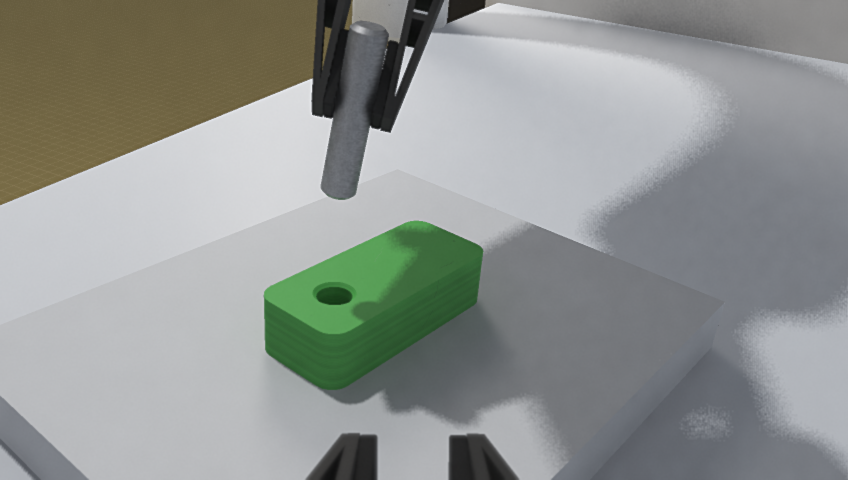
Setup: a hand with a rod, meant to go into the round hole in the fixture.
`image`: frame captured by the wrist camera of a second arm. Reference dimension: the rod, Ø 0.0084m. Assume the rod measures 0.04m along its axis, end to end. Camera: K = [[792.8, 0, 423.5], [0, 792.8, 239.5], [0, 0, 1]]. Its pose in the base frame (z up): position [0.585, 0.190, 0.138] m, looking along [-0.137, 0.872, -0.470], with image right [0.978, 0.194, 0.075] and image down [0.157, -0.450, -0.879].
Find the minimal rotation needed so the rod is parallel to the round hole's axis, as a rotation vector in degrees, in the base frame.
[1, -9, 0]
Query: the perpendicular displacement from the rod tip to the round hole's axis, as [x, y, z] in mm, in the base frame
[0.2, -0.9, 0.0]
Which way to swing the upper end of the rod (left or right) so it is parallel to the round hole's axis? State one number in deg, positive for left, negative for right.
9
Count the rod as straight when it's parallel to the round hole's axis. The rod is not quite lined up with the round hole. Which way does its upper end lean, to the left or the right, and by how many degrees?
To the right, 9°
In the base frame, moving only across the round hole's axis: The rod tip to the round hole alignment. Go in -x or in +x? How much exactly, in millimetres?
0 mm
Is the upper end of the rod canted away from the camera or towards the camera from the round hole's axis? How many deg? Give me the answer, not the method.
Towards, 1°
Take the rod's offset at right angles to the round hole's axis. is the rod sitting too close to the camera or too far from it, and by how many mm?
too far from the camera, 1 mm
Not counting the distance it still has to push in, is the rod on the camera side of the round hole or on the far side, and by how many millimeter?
On the far side, 1 mm.
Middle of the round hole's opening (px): (334, 293)
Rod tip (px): (337, 193)
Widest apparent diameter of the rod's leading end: 27 px
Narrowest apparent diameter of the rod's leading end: 12 px
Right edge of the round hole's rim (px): (352, 293)
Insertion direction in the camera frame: [-0.08, 0.88, 0.47]
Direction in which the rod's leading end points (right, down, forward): [-0.22, 0.85, 0.47]
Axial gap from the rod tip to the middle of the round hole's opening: 27 mm
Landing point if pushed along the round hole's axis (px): (334, 291)
